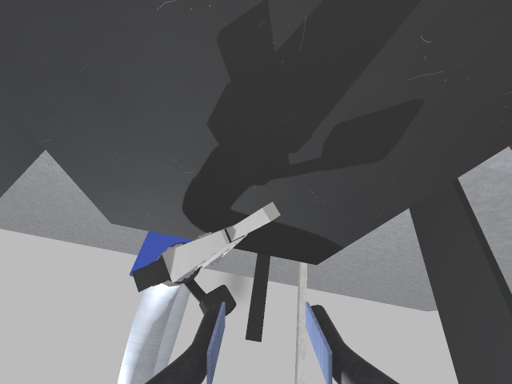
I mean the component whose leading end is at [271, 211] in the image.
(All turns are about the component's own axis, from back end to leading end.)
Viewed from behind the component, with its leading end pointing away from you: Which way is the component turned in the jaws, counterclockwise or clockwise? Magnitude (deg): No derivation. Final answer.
Clockwise, 8 degrees
